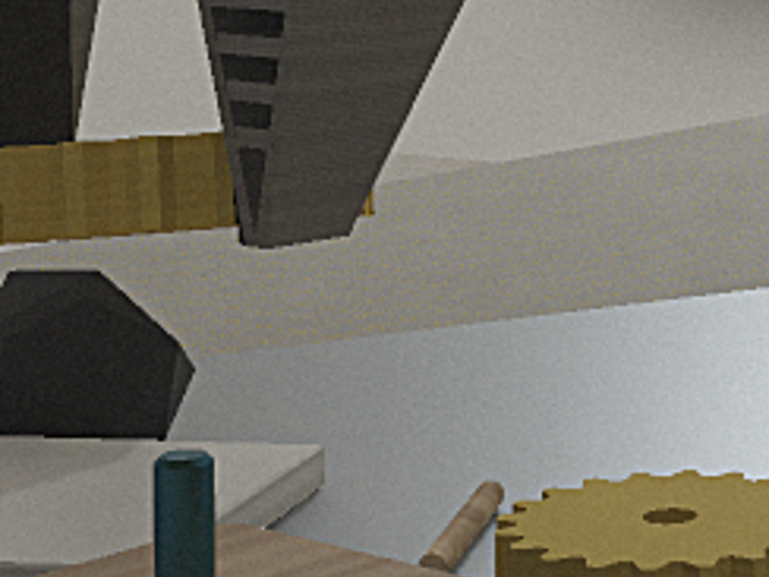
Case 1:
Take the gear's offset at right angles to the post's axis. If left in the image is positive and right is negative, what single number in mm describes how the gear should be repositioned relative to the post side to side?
-2.3 mm

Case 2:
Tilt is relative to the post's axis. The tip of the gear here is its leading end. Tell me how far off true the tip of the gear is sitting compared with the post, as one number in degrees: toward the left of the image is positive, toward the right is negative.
-1.6°

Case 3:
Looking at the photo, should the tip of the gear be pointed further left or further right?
It should be pointed further left.

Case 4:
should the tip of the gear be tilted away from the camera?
yes

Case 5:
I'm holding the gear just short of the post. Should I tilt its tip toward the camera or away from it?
Away from the camera.
